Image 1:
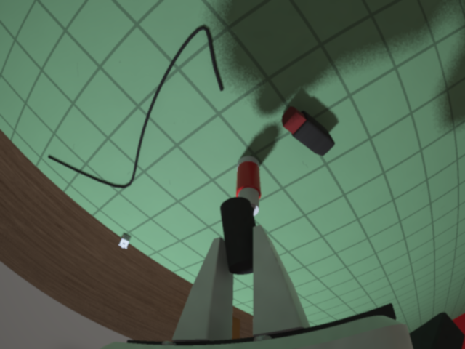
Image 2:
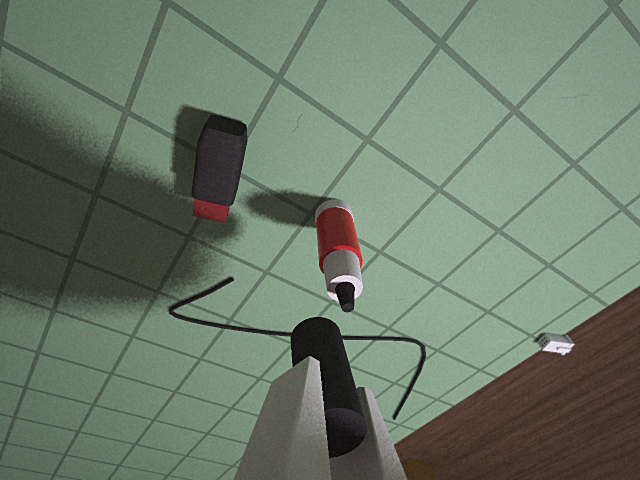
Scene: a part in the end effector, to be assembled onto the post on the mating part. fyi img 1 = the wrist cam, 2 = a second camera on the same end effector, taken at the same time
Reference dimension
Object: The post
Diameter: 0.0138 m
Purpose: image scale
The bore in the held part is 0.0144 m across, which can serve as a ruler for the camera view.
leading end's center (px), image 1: [235, 206]
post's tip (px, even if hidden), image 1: [248, 220]
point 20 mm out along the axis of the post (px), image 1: [248, 248]
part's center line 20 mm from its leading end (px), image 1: [241, 237]
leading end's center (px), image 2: [315, 337]
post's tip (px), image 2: [347, 308]
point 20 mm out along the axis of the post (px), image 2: [356, 360]
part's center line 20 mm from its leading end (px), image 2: [323, 382]
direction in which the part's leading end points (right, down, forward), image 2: [-0.12, -0.39, 0.91]
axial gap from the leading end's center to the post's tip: 2.0 mm
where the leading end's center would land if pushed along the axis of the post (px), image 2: [315, 332]
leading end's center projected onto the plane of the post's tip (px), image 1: [235, 204]
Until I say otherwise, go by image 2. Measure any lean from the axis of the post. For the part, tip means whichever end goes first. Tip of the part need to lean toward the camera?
Yes
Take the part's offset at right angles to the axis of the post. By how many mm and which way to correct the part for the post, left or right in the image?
11.5 mm right
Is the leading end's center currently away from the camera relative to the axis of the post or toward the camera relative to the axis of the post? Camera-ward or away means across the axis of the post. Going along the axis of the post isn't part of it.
away
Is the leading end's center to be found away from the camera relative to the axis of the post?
yes
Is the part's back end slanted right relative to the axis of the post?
yes
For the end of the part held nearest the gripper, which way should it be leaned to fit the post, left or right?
left
